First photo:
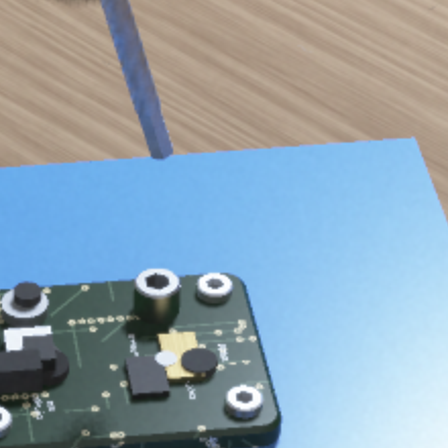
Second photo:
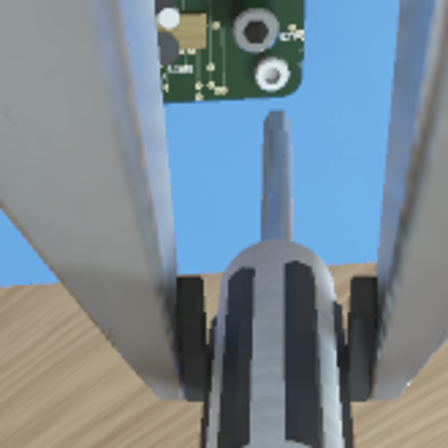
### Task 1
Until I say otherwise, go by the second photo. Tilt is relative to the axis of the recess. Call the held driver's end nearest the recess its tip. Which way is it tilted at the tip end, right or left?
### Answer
right

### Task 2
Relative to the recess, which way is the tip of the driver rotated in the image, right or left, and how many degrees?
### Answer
Right, 4 degrees

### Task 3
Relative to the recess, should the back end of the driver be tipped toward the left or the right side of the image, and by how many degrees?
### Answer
Toward the right side, 4 degrees

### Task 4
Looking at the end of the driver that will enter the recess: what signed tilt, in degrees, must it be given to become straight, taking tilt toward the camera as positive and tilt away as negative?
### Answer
16°

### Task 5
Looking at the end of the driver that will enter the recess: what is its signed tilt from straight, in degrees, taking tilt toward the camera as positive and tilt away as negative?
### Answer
-16°
